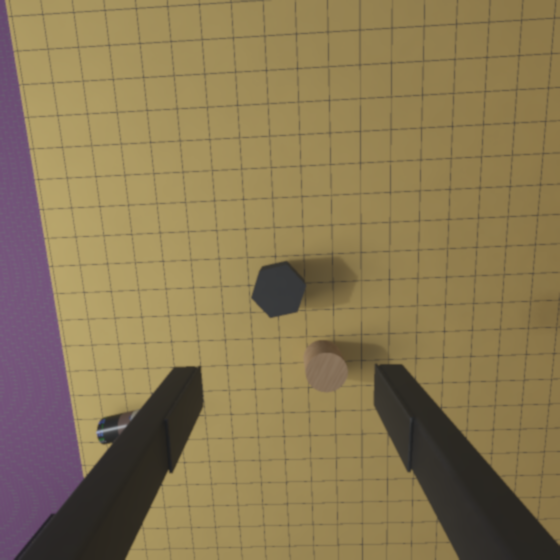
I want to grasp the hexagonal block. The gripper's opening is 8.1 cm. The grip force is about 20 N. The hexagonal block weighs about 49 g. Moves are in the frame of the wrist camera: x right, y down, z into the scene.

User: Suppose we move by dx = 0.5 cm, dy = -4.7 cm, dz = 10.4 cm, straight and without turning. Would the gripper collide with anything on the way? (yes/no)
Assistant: no

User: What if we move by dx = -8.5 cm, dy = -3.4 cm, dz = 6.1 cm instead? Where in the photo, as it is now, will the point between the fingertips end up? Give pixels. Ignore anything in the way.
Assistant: (159, 302)

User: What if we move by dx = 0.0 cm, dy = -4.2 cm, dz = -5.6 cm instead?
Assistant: (292, 305)

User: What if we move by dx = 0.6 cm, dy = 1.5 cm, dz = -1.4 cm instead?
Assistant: (302, 431)

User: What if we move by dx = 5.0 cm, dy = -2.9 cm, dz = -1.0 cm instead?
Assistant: (401, 326)

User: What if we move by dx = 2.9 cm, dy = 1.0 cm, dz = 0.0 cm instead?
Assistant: (348, 406)

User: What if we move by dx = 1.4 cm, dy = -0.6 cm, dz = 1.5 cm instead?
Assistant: (313, 364)

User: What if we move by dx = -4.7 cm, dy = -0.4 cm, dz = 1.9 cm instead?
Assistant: (198, 365)

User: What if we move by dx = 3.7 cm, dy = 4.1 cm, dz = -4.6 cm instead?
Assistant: (404, 559)
